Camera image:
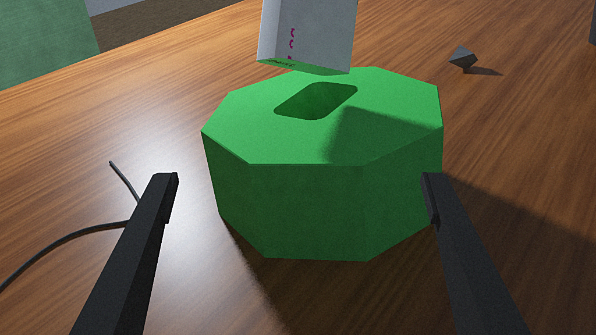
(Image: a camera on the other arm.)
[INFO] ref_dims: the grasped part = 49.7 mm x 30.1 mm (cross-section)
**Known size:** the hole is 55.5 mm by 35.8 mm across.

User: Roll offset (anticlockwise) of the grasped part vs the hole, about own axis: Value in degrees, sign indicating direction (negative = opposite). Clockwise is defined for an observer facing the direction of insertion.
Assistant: -24.1
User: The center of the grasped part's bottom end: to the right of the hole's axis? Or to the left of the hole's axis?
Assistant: Left
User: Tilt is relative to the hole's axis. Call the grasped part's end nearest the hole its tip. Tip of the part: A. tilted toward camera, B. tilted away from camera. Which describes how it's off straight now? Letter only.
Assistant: A
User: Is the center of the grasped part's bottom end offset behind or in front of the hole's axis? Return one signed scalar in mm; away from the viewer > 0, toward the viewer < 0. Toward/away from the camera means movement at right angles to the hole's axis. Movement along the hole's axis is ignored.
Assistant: -12.3
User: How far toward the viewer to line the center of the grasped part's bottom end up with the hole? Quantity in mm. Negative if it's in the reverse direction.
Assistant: -12.3
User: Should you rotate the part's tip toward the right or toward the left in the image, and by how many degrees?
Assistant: Toward the right, 12.3°
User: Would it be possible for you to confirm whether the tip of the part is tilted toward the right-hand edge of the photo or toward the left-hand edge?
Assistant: It is tilted toward the left-hand edge.
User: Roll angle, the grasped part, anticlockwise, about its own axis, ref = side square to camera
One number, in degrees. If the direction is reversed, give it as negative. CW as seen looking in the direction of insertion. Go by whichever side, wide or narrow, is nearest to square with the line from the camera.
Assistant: 33.1
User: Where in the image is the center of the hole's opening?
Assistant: (317, 99)
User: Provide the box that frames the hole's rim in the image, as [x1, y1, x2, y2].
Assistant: [267, 80, 363, 122]
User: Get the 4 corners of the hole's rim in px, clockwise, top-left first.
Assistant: (267, 113), (315, 80), (363, 86), (319, 122)
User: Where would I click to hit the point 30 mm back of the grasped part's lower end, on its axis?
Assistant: (309, 14)
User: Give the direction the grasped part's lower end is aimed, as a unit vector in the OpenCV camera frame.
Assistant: [-0.12, 0.99, 0.05]
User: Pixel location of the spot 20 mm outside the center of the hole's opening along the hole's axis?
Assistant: (314, 68)
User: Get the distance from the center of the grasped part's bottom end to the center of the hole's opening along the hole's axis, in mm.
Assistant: 25.3 mm
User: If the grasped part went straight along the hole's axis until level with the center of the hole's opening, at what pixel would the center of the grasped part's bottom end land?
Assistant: (307, 108)
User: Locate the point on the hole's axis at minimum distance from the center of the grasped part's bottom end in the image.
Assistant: (313, 59)
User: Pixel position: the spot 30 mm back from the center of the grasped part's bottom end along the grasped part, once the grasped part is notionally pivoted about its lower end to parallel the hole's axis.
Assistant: (297, 14)
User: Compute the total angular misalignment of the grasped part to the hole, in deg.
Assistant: 30.2°
